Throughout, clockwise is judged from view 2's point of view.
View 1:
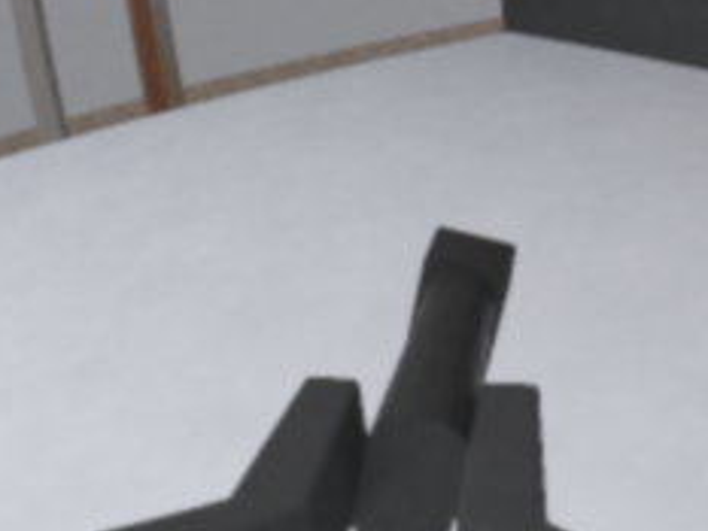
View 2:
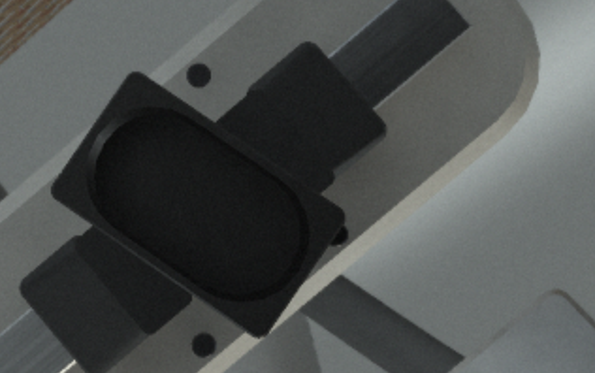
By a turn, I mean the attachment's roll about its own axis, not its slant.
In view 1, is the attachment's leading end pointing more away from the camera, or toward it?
Away
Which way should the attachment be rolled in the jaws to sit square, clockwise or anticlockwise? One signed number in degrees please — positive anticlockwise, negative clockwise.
-15
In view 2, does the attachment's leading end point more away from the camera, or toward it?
Toward
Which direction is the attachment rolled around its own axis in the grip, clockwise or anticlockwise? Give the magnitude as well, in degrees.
15° anticlockwise
